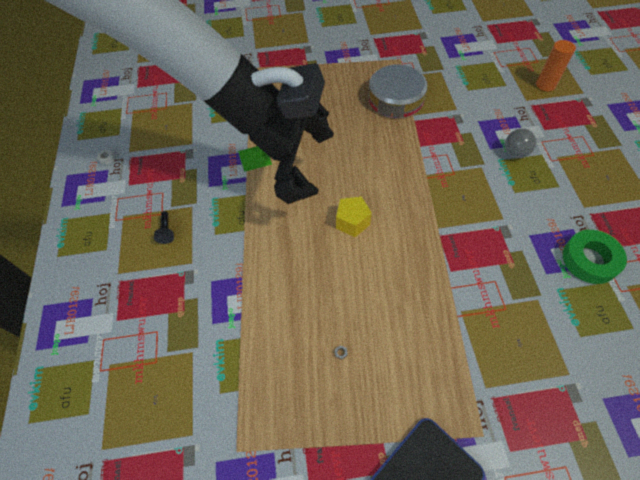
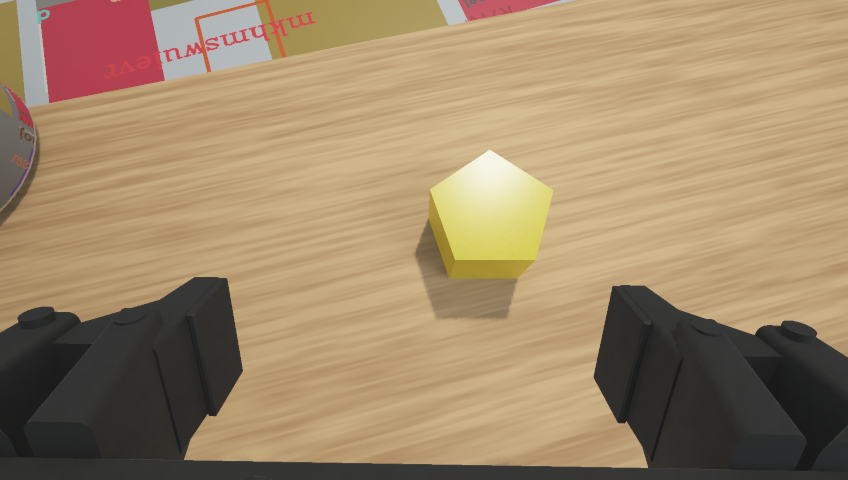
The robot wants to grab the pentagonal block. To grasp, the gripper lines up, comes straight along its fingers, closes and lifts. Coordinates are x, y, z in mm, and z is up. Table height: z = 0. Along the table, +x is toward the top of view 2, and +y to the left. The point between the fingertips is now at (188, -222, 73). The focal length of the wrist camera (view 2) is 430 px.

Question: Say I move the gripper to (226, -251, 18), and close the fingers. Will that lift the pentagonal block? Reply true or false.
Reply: true
